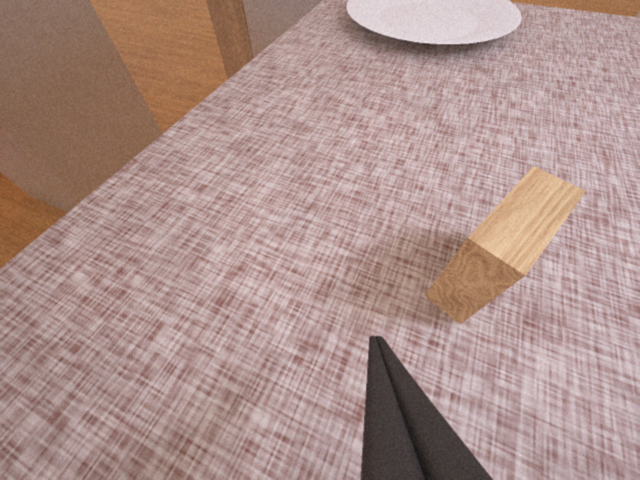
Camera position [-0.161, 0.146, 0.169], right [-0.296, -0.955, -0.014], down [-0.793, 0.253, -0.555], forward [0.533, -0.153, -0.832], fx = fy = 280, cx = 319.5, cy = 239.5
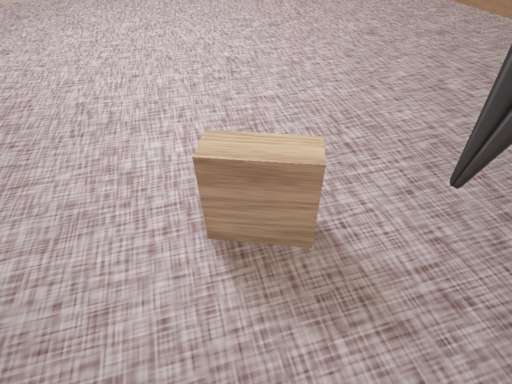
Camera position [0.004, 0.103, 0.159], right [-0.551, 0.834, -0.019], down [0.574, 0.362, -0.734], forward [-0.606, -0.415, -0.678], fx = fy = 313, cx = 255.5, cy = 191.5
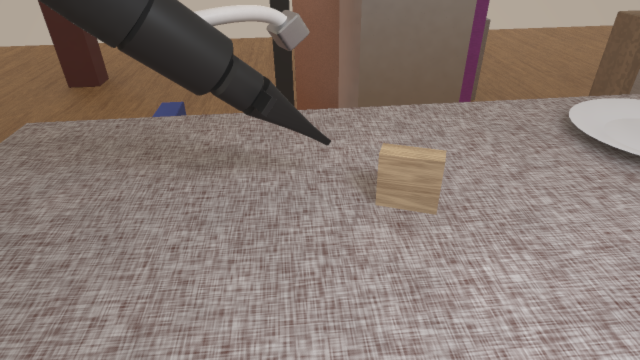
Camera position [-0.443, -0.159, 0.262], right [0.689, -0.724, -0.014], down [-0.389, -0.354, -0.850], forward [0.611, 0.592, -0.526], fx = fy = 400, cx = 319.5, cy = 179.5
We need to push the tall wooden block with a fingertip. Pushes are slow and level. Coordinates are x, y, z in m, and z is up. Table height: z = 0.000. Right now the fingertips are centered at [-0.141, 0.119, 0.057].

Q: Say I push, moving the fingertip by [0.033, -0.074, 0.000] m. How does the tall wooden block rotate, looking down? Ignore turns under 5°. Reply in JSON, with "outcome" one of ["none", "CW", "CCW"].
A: {"outcome": "CW"}
